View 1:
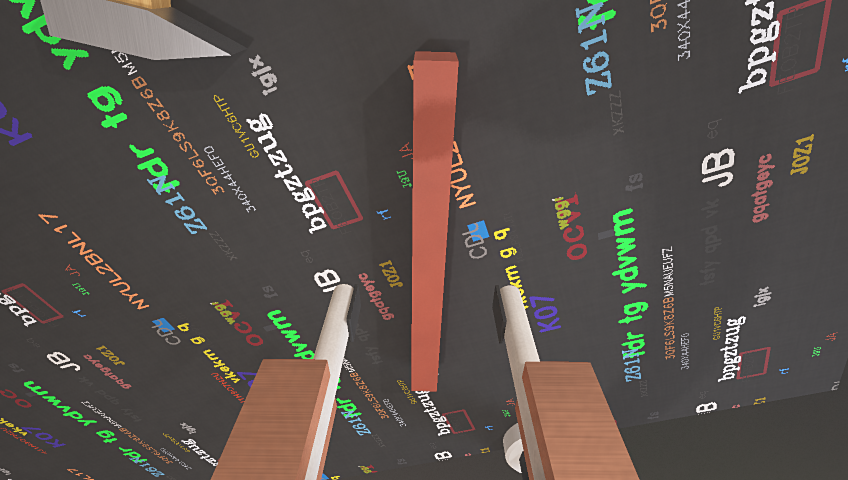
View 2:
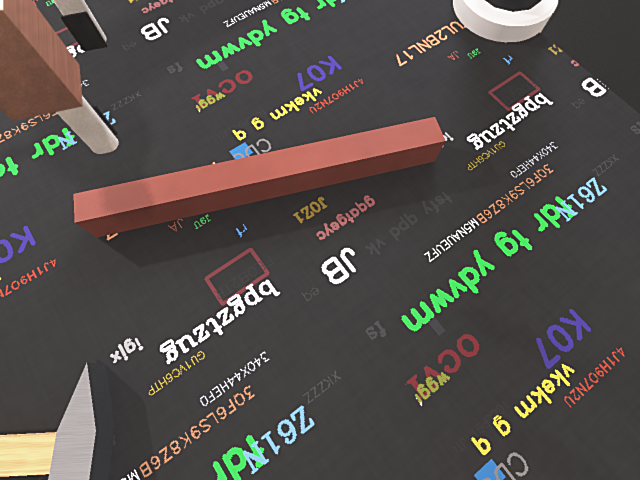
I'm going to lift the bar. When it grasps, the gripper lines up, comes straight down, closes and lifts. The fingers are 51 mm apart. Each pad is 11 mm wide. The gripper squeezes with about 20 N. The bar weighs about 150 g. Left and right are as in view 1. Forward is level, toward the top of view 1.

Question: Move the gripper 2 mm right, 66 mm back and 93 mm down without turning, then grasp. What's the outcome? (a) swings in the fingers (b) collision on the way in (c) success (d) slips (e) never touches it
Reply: e

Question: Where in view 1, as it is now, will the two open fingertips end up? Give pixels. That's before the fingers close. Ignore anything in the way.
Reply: (392, 275) and (467, 276)

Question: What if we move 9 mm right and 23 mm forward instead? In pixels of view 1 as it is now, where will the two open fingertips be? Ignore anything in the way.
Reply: (379, 245) and (526, 246)

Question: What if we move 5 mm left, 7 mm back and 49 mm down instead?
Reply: (365, 239) and (468, 240)

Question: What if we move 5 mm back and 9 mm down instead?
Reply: (364, 288) and (489, 289)

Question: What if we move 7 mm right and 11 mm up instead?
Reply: (375, 315) and (518, 316)

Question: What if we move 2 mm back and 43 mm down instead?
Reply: (373, 236) and (480, 237)

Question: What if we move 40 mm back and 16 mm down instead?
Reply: (372, 334) and (480, 335)

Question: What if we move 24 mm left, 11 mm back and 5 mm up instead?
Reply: (298, 323) and (430, 325)

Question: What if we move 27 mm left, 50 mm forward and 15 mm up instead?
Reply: (239, 195) and (421, 196)
